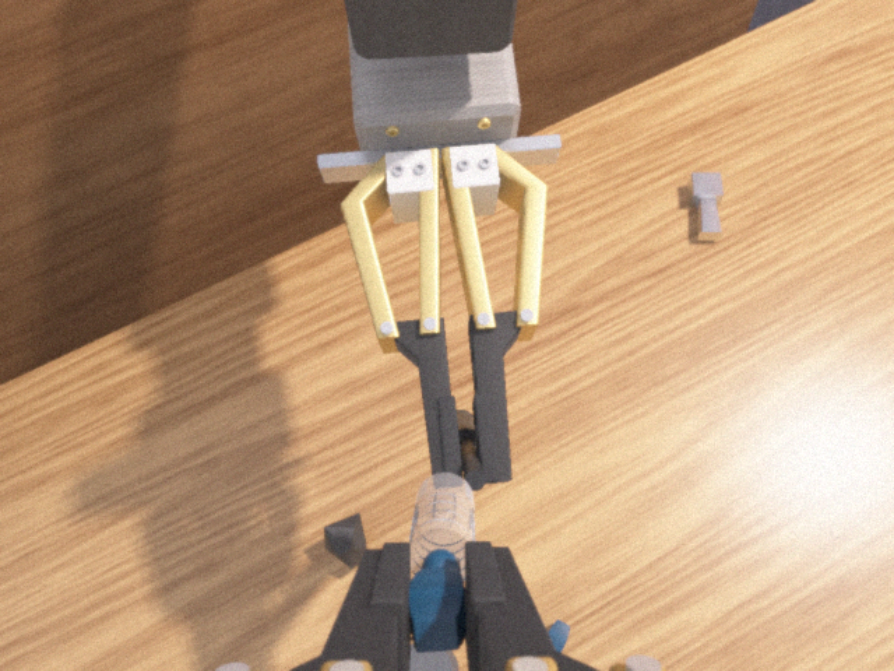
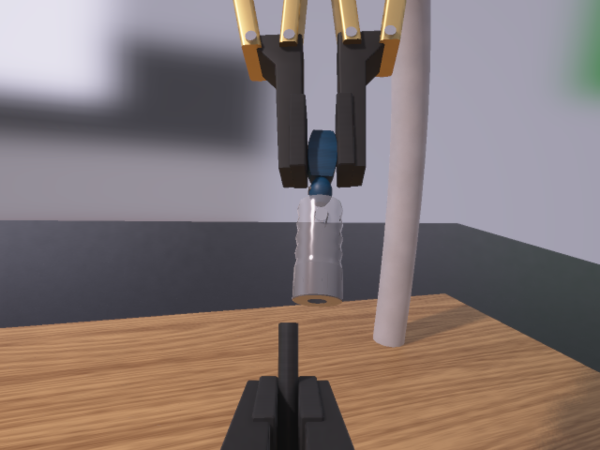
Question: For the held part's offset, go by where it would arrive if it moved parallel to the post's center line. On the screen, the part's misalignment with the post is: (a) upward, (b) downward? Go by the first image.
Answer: (b) downward

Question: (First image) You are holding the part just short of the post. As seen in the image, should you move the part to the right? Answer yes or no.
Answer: Yes

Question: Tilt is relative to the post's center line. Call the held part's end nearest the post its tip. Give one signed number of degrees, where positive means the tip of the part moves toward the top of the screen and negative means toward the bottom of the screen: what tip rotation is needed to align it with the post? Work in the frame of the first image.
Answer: -6.6

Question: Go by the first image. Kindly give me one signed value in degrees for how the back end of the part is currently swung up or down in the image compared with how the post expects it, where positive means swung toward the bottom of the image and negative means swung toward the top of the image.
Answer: +6.6°

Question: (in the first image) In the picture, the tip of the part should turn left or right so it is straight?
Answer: left

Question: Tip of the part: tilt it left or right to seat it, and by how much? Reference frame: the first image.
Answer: Left by 2.3°
